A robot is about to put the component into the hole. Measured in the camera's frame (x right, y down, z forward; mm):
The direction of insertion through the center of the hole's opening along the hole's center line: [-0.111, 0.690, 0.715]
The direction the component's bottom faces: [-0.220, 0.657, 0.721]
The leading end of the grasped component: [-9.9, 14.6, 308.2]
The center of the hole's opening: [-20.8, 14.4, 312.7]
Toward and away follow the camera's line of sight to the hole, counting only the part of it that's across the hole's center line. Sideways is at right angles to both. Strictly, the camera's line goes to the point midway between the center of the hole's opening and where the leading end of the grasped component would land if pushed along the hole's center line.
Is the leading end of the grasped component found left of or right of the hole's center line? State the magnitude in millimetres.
11 mm right

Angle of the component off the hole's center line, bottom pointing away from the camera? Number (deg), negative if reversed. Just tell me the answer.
1

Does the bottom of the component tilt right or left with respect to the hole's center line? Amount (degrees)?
6° left

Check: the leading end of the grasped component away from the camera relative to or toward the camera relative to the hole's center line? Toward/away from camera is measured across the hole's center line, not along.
toward
